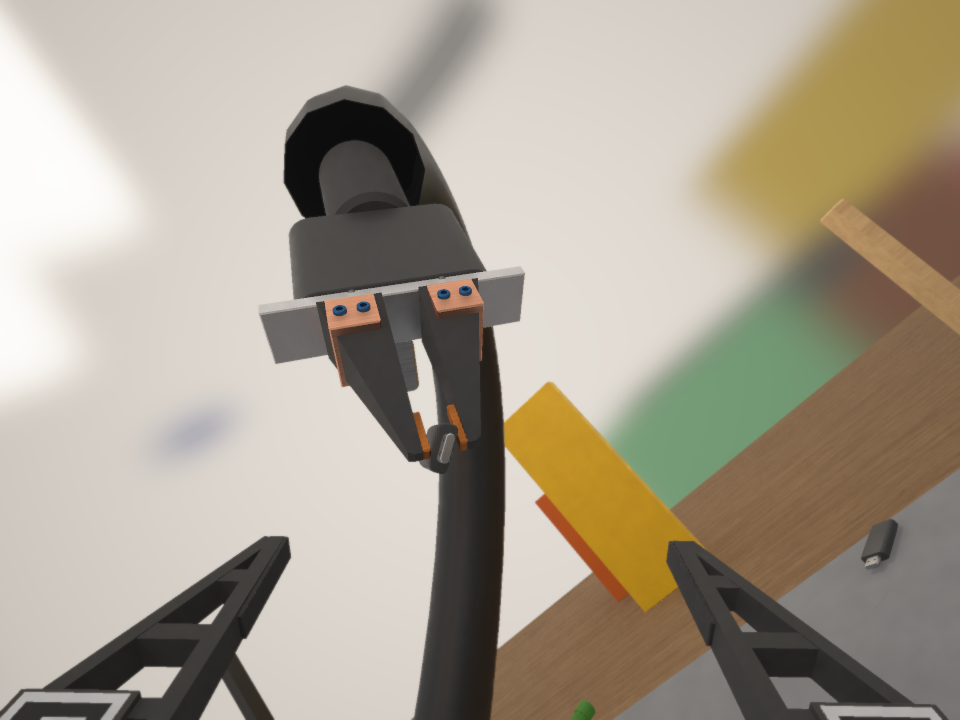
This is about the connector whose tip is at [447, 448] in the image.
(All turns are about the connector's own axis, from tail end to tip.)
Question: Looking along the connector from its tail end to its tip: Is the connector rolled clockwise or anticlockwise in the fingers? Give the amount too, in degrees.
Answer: 28° anticlockwise
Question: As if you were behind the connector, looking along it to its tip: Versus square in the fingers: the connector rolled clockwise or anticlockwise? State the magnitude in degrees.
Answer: 28° anticlockwise
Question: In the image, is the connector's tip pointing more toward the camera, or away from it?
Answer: toward
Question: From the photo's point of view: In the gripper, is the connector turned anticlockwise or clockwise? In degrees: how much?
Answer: 28° clockwise
